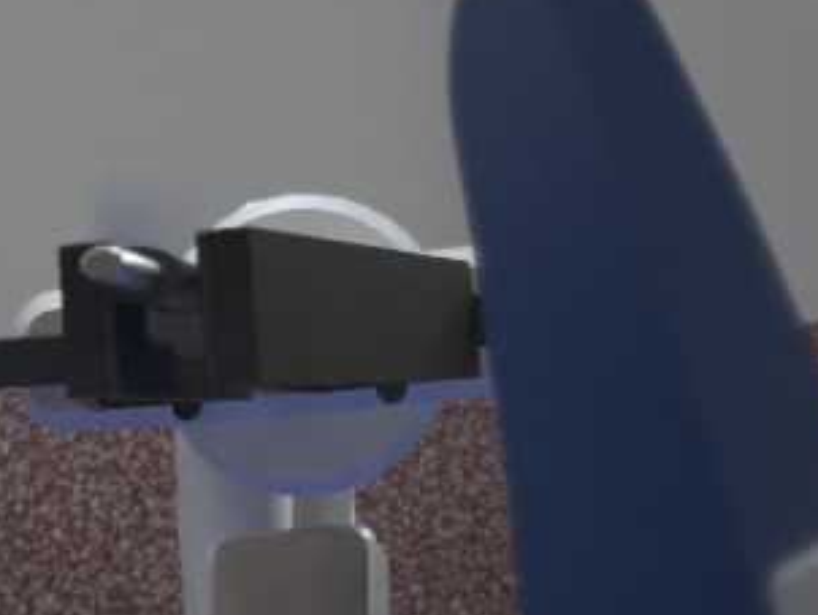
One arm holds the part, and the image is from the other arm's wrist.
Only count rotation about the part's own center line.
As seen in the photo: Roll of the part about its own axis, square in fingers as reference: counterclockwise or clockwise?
Clockwise
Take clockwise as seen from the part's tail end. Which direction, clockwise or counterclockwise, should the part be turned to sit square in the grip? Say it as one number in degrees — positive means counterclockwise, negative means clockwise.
-6.0
